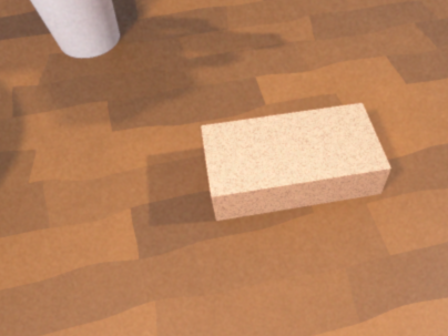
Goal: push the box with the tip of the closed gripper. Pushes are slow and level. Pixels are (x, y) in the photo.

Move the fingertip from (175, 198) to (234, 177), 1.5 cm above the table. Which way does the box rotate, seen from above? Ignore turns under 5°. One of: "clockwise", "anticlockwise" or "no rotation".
no rotation
